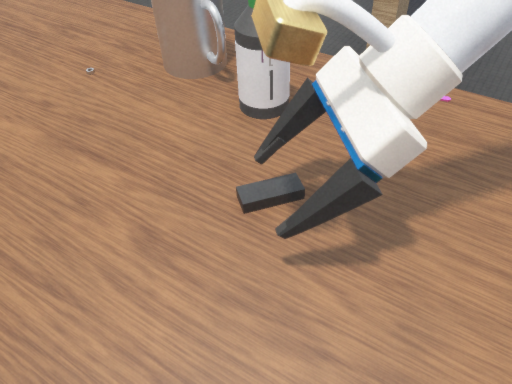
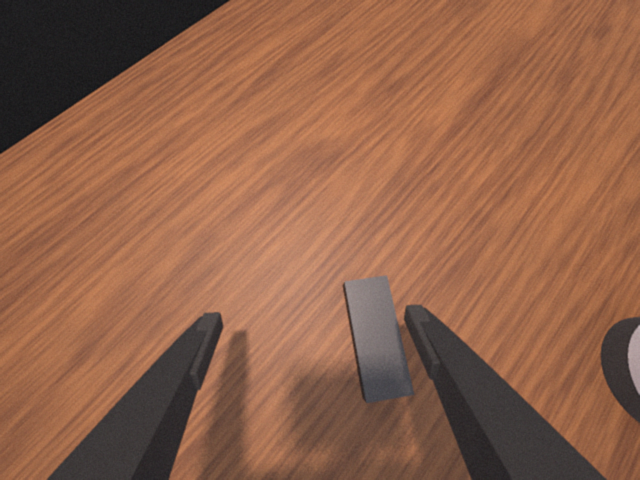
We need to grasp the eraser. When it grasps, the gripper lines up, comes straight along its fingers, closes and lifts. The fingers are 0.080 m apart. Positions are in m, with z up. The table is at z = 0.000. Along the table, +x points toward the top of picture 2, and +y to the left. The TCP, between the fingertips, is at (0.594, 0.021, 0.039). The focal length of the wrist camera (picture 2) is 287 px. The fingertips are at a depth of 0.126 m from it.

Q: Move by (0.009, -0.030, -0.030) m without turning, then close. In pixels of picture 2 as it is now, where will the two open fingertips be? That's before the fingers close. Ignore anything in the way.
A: (296, 305) and (441, 299)

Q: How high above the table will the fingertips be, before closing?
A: 0.009 m

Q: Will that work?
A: Yes
